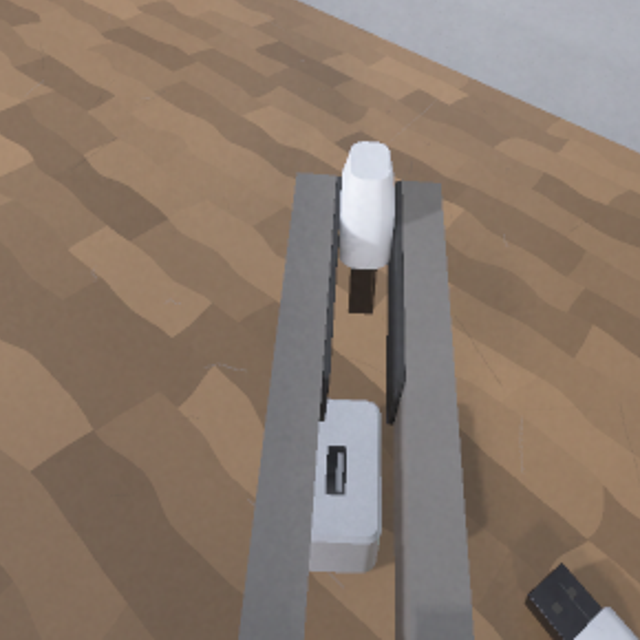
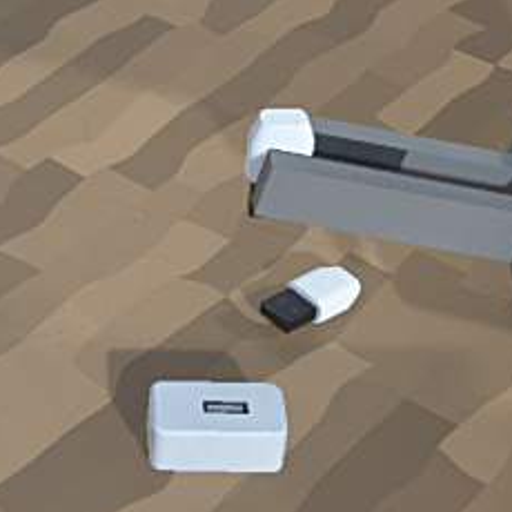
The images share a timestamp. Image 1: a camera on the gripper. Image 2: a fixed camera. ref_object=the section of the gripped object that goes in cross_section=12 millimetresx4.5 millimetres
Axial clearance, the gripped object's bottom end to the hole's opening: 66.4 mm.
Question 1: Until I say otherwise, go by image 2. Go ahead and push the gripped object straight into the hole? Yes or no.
No. Tilt the gripped object's rear end 2 degrees away from the camera, pivoting on its bottom. Move the gripped object 5.0 mm left and 1.1 mm toward the camera. Then guide it straight in.
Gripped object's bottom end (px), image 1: (360, 290)
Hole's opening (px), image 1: (336, 469)
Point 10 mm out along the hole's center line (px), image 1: (339, 445)
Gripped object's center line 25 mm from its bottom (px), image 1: (368, 181)
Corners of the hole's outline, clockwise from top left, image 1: (327, 445), (347, 446), (345, 495), (324, 494)
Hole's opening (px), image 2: (225, 407)
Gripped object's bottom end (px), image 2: (271, 212)
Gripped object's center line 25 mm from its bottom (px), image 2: (281, 131)
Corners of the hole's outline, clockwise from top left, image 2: (202, 400), (247, 401), (249, 413), (203, 413)
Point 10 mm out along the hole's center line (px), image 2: (229, 380)
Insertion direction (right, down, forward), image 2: [0.00, 0.74, 0.67]
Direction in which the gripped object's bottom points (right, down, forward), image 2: [0.02, 0.72, 0.70]
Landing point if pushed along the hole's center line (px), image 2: (244, 407)
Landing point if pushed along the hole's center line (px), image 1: (336, 490)
